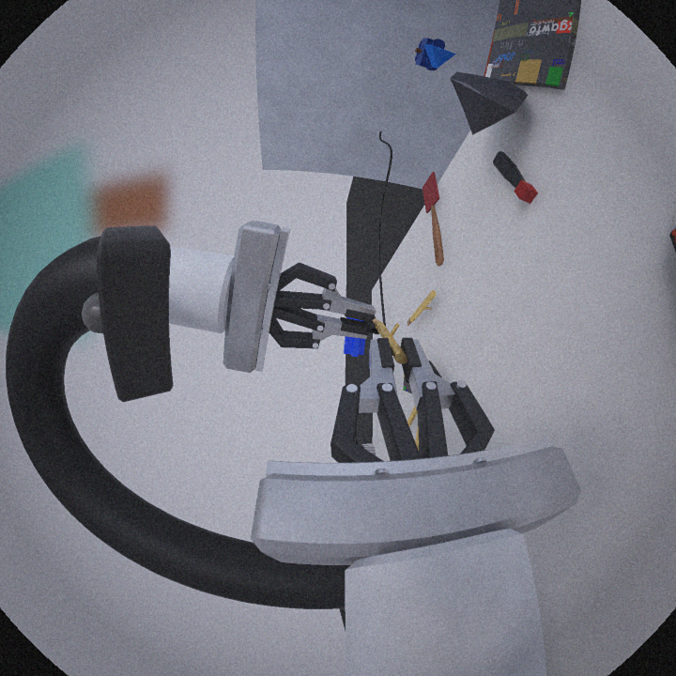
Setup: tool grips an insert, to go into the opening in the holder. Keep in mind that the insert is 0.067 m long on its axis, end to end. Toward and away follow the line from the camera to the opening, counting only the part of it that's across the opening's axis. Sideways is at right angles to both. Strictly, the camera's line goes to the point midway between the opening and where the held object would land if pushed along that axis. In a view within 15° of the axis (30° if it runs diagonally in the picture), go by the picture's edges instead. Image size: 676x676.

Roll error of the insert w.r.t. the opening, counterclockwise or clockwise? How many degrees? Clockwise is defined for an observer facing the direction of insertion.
Unclear from this view: somewhere between 23 degrees clockwise and 10 degrees counterclockwise. I'd look again from closer, or from another side.

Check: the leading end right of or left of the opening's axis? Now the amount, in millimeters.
4.3 mm right

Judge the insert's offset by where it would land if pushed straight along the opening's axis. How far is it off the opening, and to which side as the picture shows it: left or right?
4.3 mm to the right

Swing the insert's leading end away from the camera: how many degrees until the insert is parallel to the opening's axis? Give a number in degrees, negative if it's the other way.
-9

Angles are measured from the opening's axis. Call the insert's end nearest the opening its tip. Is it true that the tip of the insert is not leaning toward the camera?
Yes

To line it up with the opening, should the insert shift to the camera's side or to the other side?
the other side

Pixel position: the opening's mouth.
(374, 330)

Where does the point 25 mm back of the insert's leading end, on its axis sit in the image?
(383, 331)

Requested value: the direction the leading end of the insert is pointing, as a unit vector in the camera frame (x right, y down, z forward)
[-0.05, -0.34, 0.94]

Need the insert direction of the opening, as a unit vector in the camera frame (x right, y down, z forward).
[-0.07, -0.48, 0.87]

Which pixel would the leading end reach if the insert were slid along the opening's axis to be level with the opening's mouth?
(376, 320)

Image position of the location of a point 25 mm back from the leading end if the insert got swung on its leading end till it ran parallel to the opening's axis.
(384, 337)
